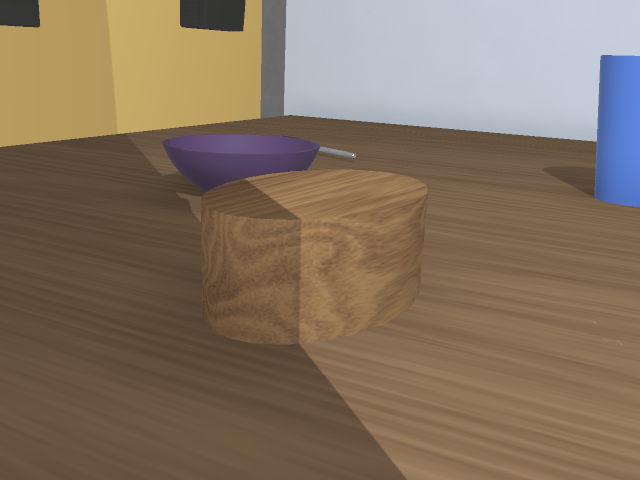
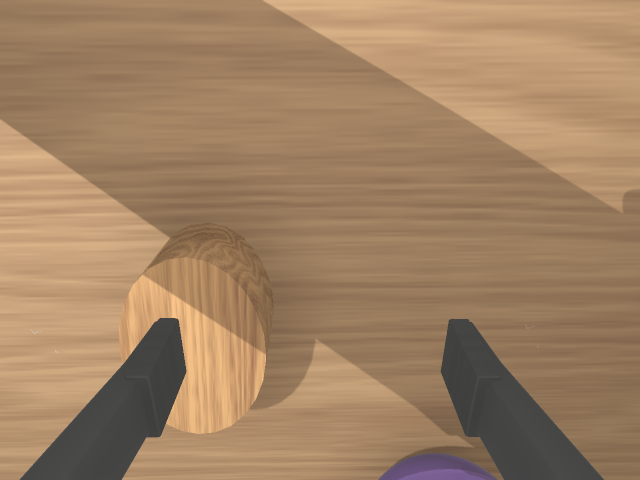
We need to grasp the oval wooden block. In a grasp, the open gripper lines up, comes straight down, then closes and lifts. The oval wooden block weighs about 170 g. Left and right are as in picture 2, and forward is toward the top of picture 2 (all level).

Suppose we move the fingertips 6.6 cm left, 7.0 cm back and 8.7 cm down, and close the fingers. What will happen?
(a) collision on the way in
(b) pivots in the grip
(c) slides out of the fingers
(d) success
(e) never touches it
d

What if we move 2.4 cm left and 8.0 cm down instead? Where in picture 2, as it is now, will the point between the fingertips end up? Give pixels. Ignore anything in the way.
(267, 247)

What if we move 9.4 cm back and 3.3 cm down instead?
(315, 454)

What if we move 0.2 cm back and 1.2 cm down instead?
(314, 329)

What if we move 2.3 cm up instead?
(313, 395)

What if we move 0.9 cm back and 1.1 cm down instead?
(314, 346)

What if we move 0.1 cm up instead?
(314, 347)

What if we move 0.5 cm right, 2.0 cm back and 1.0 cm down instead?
(328, 370)
